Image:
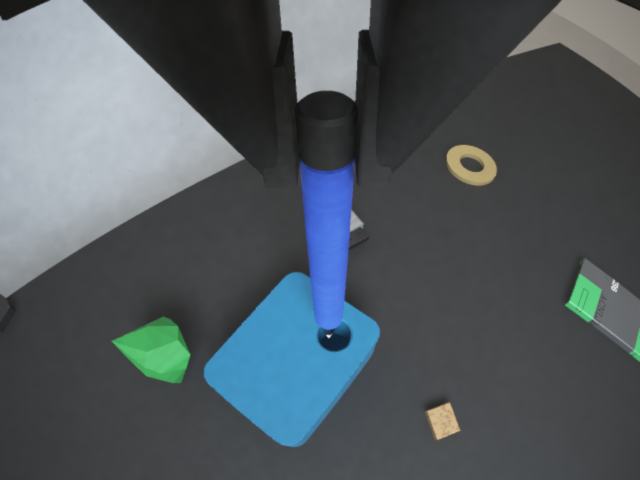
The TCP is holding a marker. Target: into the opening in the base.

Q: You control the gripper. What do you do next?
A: Shift the marker 0.0029 m to the right and 0.0039 m further from the camera. Then push it straight in.
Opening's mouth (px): (334, 334)
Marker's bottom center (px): (328, 336)
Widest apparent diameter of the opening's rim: 34 px
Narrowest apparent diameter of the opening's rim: 32 px
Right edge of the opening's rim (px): (351, 334)
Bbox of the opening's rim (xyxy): [317, 318, 351, 350]
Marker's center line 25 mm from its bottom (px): (328, 318)
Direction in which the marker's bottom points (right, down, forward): [0.01, 0.55, 0.83]
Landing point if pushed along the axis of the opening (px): (328, 341)
